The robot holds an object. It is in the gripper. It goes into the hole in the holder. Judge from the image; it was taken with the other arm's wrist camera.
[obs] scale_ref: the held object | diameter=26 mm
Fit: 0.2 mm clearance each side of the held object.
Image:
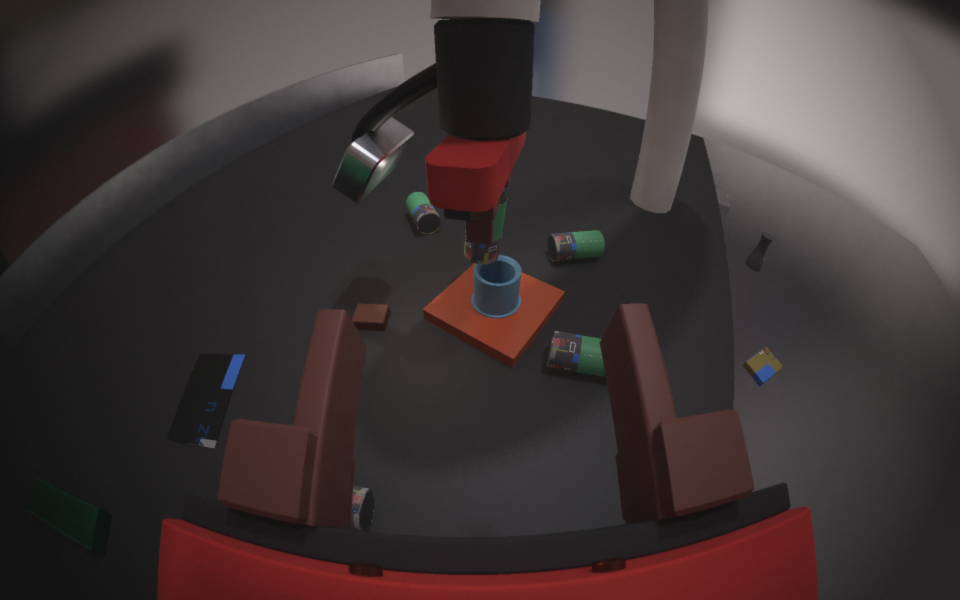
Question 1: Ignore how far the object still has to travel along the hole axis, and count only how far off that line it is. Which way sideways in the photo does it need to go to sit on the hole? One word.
right
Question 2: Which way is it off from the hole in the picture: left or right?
Left
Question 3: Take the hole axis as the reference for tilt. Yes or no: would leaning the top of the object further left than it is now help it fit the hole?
yes
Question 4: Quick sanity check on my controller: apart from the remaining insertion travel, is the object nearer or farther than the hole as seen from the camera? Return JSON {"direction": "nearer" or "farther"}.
{"direction": "farther"}
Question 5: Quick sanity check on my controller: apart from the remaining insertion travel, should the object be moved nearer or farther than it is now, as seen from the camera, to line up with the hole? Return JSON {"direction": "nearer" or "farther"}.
{"direction": "nearer"}
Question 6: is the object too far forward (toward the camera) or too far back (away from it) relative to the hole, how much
too far back, 10.5 mm
